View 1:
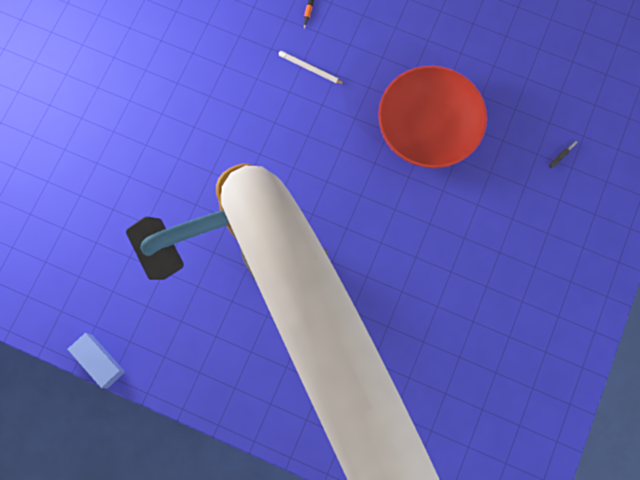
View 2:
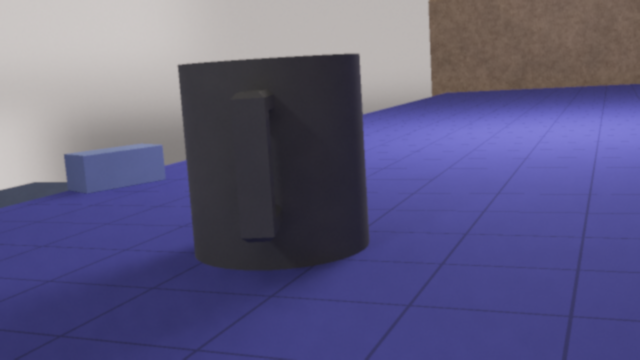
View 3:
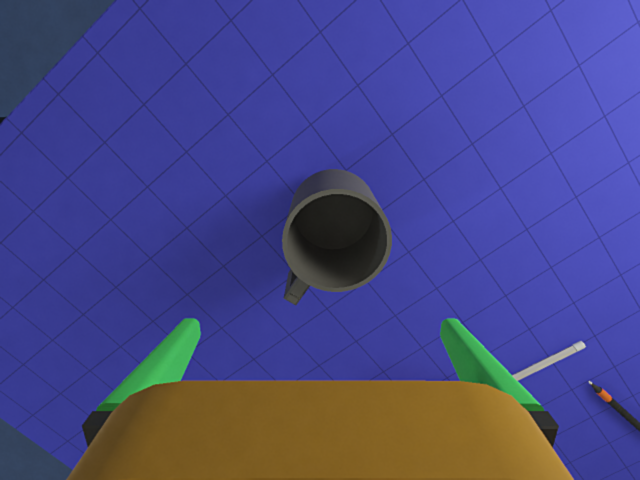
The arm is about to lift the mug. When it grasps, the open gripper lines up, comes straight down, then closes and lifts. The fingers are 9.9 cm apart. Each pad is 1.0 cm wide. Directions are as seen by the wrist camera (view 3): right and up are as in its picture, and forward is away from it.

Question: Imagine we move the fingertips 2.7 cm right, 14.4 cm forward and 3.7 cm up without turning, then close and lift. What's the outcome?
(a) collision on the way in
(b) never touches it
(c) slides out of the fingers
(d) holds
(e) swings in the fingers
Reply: a

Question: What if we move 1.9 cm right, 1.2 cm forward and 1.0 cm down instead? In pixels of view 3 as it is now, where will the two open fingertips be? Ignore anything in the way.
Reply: (251, 343) and (474, 343)

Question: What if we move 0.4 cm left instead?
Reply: (189, 328) and (430, 328)
